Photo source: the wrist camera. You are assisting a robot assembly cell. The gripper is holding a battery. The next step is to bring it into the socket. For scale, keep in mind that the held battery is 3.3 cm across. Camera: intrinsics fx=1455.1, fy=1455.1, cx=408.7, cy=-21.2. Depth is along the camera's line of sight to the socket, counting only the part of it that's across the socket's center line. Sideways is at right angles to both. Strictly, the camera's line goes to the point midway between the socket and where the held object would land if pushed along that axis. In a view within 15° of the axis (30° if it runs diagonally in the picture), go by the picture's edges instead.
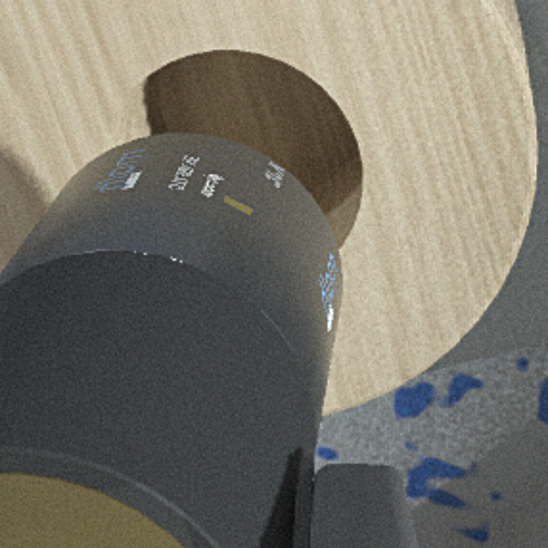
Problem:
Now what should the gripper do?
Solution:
It's lined up and straight, so guide it straight in.
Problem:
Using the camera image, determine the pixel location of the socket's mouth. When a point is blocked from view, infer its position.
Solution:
[231, 176]
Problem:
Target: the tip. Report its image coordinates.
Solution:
[188, 278]
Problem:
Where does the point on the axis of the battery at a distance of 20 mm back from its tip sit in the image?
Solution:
[149, 370]
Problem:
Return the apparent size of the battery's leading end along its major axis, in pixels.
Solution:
310
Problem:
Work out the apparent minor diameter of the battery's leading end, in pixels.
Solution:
282
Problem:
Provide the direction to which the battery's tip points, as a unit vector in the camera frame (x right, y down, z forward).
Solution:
[0.03, -0.23, 0.97]
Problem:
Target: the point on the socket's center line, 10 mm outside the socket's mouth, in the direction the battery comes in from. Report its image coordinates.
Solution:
[219, 206]
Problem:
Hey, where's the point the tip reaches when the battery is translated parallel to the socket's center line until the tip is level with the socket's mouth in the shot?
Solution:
[232, 176]
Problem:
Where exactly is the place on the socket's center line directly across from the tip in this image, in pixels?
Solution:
[188, 279]
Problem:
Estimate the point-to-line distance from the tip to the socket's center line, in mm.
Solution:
0.1
